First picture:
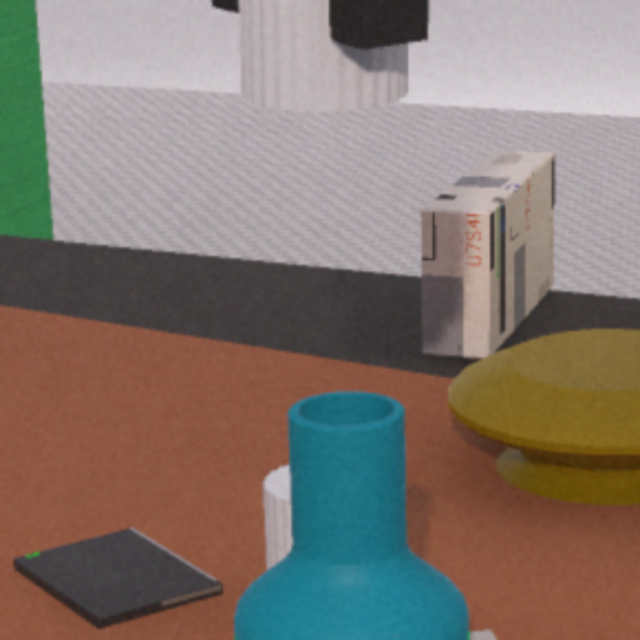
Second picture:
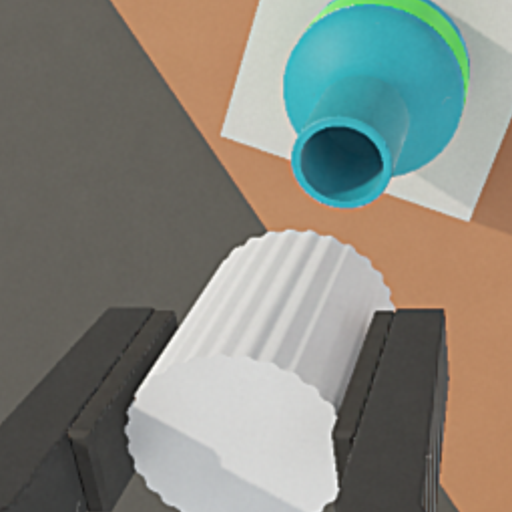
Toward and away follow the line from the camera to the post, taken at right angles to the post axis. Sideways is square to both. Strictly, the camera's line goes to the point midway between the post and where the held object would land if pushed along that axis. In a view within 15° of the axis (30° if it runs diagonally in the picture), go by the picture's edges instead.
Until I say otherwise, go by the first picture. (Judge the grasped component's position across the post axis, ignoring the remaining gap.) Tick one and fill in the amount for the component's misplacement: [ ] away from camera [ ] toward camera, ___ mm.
Away from camera, 3.0 mm
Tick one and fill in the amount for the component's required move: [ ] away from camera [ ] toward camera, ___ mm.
Toward camera, 3.0 mm
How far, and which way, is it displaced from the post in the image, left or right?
1.8 mm left
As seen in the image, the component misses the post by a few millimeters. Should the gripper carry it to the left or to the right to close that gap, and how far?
To the right, 1.8 mm
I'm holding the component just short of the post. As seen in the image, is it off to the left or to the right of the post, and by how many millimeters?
To the left, 1.8 mm
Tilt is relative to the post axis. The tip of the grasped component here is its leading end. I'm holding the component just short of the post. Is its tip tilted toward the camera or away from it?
Away from the camera.
